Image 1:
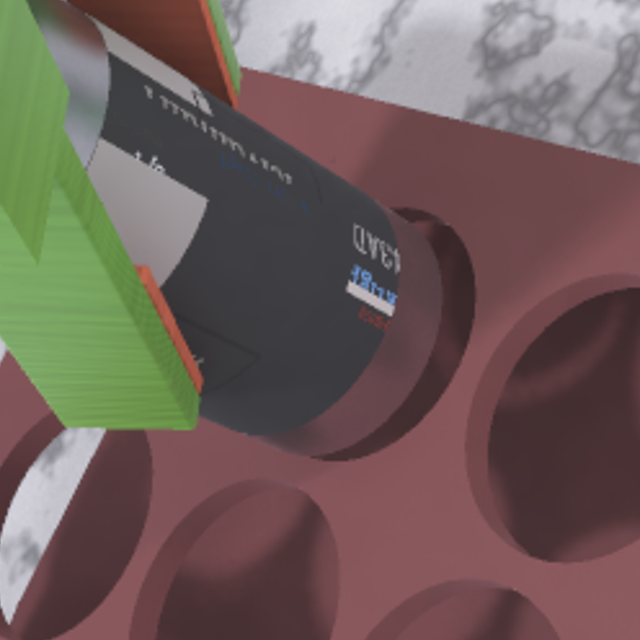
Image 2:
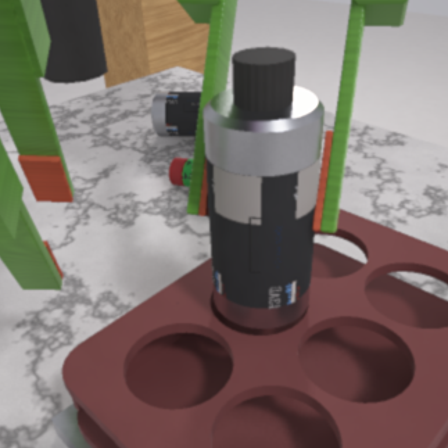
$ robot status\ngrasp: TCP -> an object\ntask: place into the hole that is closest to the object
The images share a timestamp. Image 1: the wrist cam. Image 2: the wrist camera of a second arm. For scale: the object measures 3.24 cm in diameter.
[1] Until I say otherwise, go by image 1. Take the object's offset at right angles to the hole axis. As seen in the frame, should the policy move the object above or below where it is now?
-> Above
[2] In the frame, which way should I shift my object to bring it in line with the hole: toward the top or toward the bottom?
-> top
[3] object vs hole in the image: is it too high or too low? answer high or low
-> low
